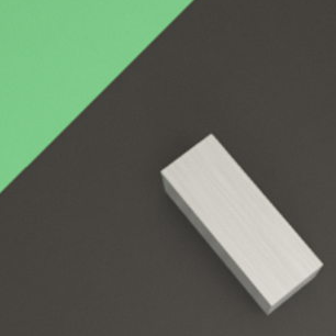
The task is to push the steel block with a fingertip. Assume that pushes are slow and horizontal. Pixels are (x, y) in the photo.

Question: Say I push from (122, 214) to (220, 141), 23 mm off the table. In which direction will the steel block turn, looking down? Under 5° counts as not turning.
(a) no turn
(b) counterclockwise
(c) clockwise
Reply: c
